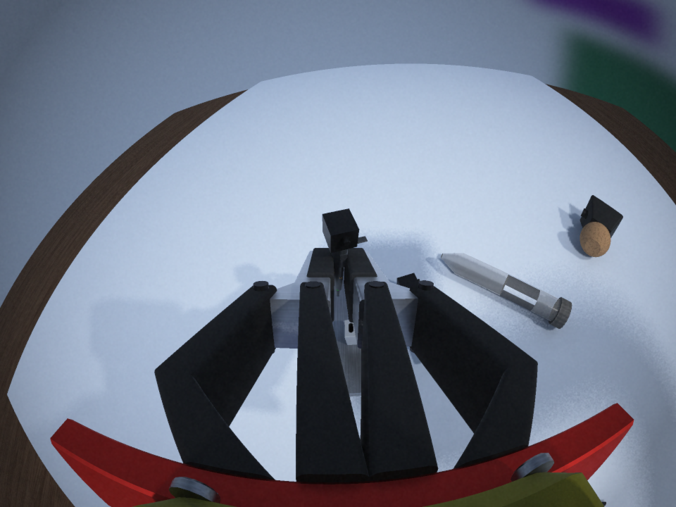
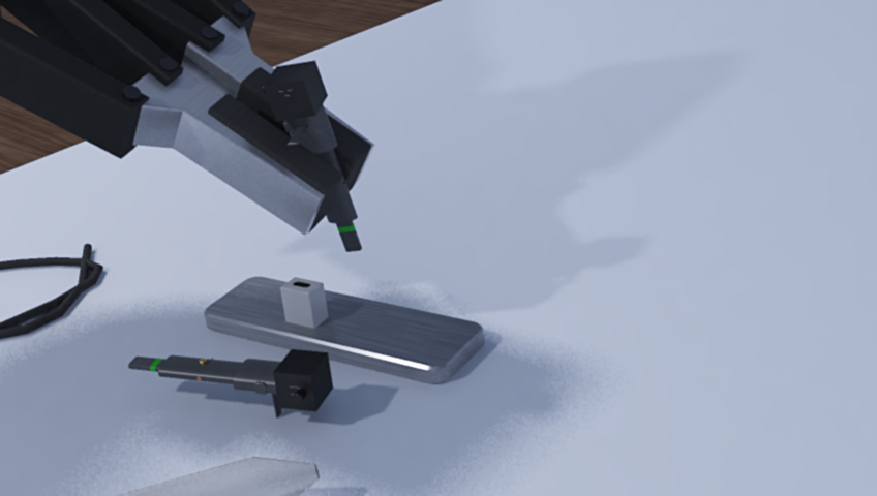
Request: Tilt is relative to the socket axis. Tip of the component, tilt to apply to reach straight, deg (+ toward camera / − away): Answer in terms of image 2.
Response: 4°
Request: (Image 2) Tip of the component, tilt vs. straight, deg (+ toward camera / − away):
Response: -4°
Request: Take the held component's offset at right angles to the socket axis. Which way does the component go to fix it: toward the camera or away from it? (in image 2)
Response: Away from the camera, 6 mm.
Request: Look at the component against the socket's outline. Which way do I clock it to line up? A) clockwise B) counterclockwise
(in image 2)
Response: A
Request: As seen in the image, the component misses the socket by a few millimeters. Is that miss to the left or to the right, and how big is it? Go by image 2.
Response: To the right, 16 mm
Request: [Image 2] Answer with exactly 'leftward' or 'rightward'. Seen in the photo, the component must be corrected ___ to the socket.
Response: leftward
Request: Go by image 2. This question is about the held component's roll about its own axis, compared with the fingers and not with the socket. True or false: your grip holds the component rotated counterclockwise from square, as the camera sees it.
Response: True
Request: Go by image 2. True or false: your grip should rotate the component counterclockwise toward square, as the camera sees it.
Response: False
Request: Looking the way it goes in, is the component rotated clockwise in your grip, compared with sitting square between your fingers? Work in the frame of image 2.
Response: No
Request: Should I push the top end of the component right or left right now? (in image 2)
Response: Right
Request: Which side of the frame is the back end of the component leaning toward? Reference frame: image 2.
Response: Left
